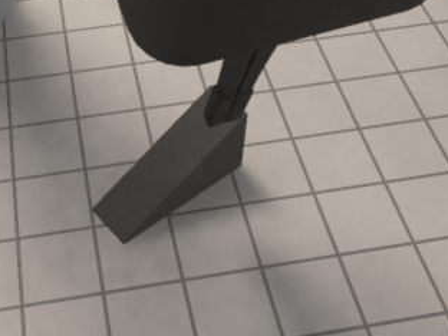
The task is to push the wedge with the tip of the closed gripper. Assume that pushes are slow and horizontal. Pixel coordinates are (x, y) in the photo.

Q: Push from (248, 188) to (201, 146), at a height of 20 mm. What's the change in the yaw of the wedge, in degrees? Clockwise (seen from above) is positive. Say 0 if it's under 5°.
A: -17
